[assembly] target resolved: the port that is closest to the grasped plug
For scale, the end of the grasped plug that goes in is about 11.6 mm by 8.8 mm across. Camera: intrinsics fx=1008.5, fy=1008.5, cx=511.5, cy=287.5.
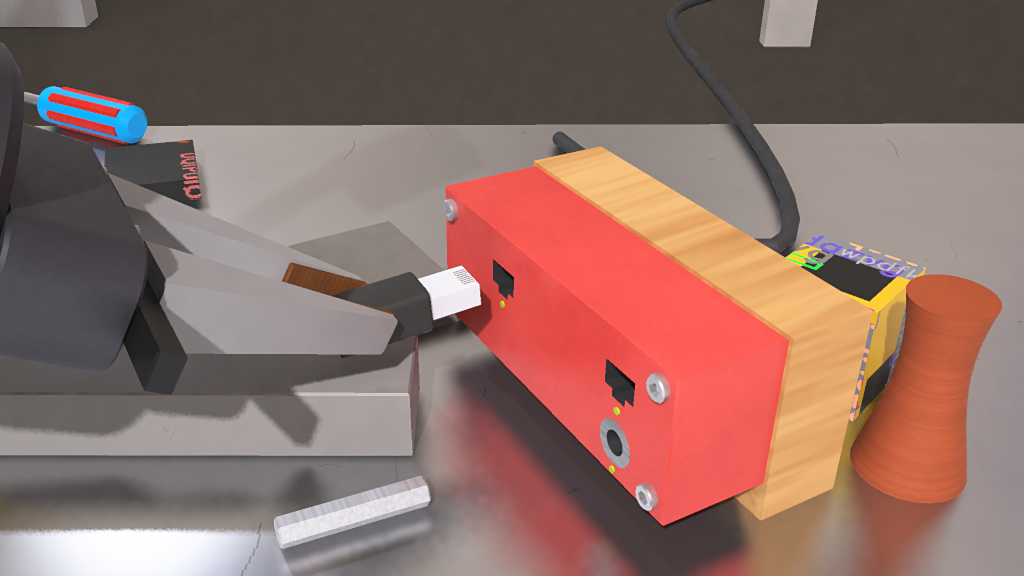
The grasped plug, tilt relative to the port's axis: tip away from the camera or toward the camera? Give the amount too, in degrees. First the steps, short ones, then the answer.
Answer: Tip at (471, 284)
20 mm back along its center line: (405, 305)
If it were straight, that would be at (406, 302)
The difference has a component of 2.1 px away from the camera
At about 1.25 px/mm, that's 2.1 / 1.25 = 1.7 mm
Its back end leans asin(1.7 / 20) = 5° that way, so its tip points toward the camera
Final answer: toward, 5°
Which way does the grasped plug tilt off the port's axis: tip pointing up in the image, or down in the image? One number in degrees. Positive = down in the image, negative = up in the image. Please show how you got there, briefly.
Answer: Tip at (471, 284)
20 mm back along its center line: (405, 305)
If it were straight, that would be at (406, 302)
The difference has a component of 3.0 px down in the image
At about 3.7 px/mm, that's 3.0 / 3.7 = 0.8 mm
Its back end leans asin(0.8 / 20) = 2° that way, so its tip points up in the image
Final answer: -2
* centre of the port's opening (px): (503, 278)
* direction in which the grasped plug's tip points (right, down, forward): [0.89, -0.29, 0.36]
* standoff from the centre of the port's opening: 9.5 mm
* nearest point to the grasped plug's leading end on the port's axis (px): (473, 286)
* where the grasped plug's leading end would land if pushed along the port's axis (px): (501, 276)
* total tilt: 5°
